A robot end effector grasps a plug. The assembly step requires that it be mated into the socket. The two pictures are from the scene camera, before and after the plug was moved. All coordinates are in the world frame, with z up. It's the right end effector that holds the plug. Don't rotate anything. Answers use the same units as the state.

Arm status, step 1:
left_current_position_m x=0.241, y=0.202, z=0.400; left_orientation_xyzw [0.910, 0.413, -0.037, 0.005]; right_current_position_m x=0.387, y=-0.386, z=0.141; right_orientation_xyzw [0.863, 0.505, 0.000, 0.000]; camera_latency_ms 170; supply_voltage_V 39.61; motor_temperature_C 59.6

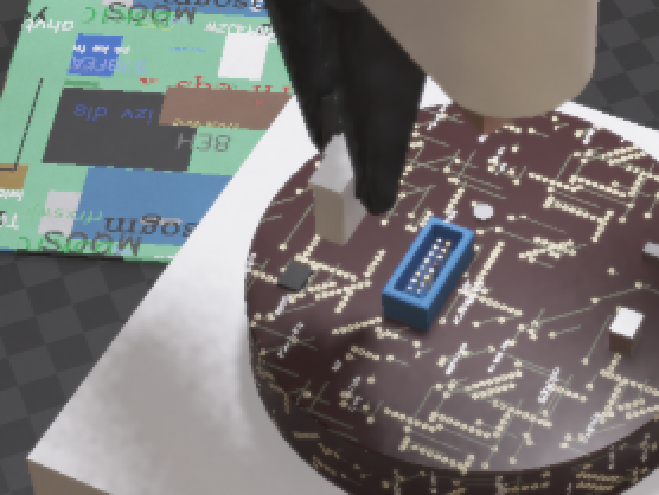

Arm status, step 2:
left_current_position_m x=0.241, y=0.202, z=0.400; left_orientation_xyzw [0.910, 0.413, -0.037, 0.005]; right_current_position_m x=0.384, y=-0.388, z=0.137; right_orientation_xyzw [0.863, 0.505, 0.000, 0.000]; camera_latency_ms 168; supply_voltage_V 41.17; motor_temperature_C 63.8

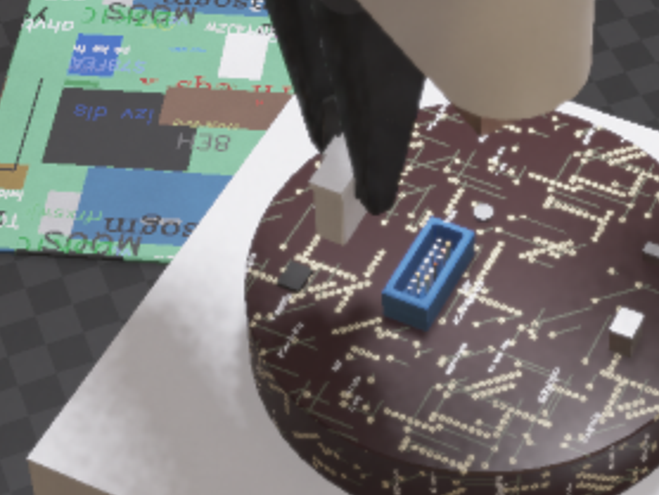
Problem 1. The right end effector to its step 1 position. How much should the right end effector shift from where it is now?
x=0.003, y=0.002, z=0.004
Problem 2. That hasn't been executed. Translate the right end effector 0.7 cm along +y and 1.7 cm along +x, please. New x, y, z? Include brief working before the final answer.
Now at x=0.384, y=-0.388, z=0.137
Move by x=0.017, y=0.007, z=0.000
x: 0.384 + 0.017 = 0.401
y: -0.388 + 0.007 = -0.381
z: 0.137 + 0.000 = 0.137
Answer: x=0.401, y=-0.381, z=0.137
